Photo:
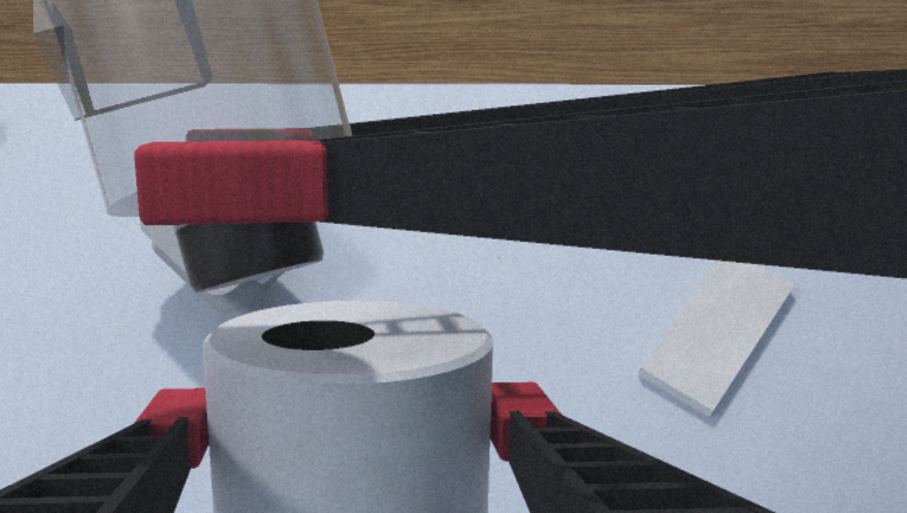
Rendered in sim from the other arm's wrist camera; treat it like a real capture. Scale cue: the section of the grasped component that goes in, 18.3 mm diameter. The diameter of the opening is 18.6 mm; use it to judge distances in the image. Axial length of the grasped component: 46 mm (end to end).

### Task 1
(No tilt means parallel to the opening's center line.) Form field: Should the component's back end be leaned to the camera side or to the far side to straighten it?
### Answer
The back end should be leaned 12.9° to the camera side.
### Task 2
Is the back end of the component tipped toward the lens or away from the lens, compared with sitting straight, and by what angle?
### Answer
Away from the lens, 12.9°
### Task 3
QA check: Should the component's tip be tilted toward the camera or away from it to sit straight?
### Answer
The tip should be tilted 12.9° away from the camera.
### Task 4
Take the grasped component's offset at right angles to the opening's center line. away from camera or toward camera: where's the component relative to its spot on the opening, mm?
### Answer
toward camera, 23.4 mm
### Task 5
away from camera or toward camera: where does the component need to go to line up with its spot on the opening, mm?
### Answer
away from camera, 23.4 mm
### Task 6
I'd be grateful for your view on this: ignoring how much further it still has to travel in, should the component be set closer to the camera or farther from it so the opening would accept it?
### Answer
farther
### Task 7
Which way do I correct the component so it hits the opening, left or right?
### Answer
right
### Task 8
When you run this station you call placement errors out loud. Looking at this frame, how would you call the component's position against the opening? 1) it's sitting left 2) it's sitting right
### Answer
1
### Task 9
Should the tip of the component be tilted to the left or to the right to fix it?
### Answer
The tip should be tilted to the left.
